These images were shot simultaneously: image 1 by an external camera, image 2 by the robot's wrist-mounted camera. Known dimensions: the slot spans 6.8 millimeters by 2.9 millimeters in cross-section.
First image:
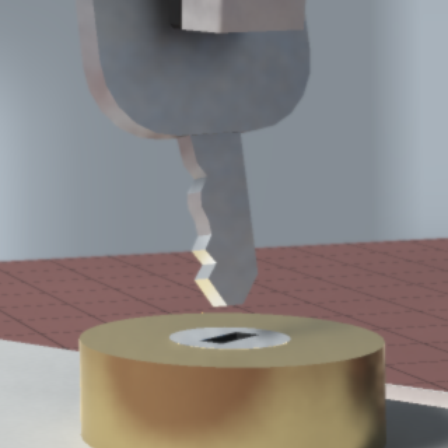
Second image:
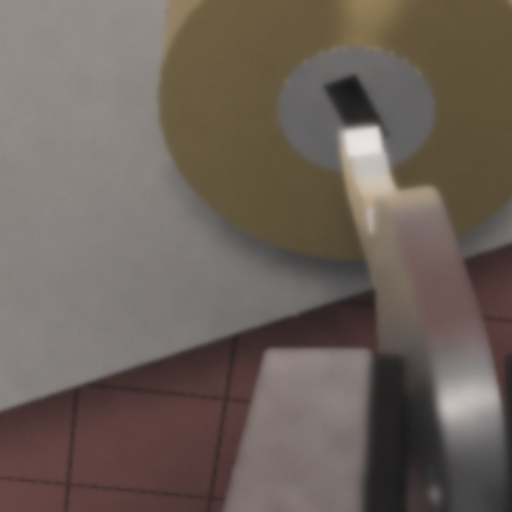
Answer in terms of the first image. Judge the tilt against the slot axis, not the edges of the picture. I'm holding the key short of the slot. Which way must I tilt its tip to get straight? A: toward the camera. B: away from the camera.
B
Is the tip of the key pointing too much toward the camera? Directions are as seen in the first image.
Yes
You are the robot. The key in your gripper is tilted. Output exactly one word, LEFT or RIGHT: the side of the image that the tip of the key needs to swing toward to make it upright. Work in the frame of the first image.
LEFT
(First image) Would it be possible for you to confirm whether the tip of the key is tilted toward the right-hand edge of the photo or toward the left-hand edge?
It is tilted toward the right-hand edge.
